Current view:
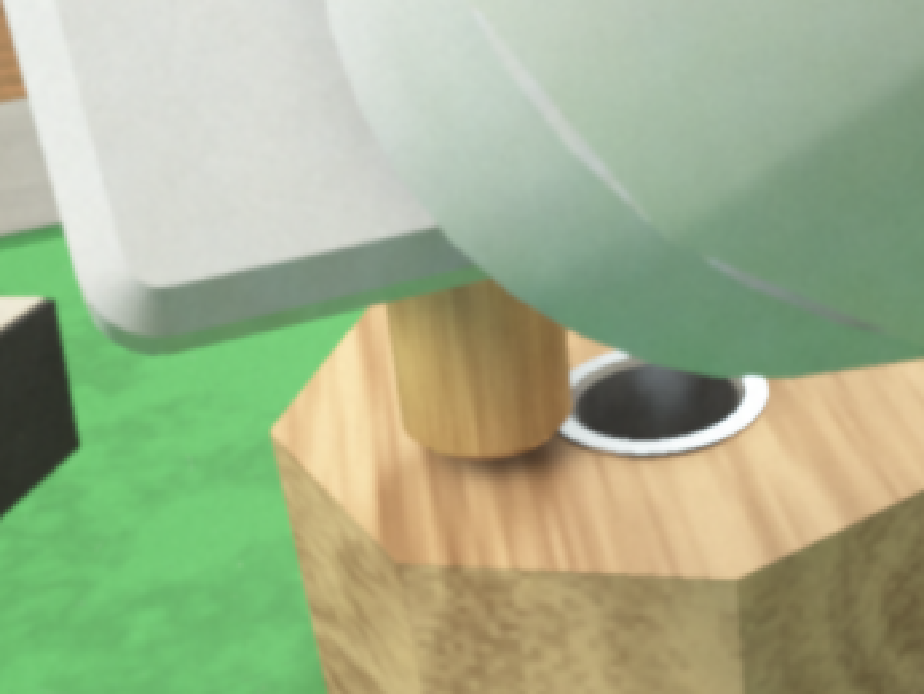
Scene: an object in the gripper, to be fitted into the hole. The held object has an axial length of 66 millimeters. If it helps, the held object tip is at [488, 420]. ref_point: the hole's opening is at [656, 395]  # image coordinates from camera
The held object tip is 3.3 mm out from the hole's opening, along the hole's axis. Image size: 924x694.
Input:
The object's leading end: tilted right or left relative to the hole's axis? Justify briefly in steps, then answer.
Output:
Leading end at [488, 420]
20 mm back along its center line: [477, 312]
If it were straight, that would be at [472, 311]
The difference has a component of 4.5 px right
At about 6.38 px/mm, that's 4.5 / 6.38 = 0.7 mm
Its tail end leans asin(0.7 / 20) = 2° that way, so its leading end points left
=> left
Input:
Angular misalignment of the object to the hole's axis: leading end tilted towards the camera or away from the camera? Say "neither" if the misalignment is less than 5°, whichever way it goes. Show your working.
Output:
If it were straight, the object would be seen about 61° from end-on
It's seen about 59° from end-on
Its tail end leans 61 - 59 = 2° towards the camera, so its leading end points away from the camera
=> neither
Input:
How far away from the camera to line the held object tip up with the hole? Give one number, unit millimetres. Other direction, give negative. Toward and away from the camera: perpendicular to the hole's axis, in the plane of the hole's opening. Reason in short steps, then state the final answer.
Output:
Leading end at [488, 420], hole at [656, 395]
Gap along the axis ≈ 3.3 mm
Pushed straight in, it lands at [490, 438]
Its miss has a component of 22.9 px towards the camera
Scale that way ≈ 2.93 px/mm
Offset = 22.9 / 2.93 = 7.8 mm
=> 7.8
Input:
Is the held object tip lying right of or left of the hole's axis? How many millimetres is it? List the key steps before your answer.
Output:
Leading end at [488, 420], hole at [656, 395]
Gap along the axis ≈ 3.3 mm
Pushed straight in, it lands at [490, 438]
Its miss has a component of 169.6 px left
Scale that way ≈ 5.97 px/mm
Offset = 169.6 / 5.97 = 28.4 mm
=> 28.4 mm left
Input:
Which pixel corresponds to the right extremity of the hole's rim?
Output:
[738, 385]
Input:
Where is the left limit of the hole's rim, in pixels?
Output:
[574, 404]
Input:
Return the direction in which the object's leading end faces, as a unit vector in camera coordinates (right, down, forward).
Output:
[0.02, 0.88, 0.47]
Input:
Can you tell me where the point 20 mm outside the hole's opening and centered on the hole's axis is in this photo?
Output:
[647, 289]
